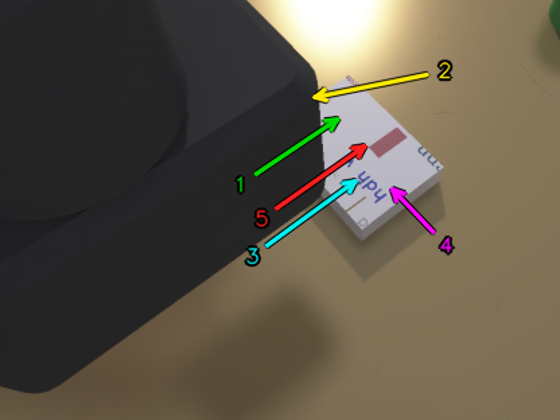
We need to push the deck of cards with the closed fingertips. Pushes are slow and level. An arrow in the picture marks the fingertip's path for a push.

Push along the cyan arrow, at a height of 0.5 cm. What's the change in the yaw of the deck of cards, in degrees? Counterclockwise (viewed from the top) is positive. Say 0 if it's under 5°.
18
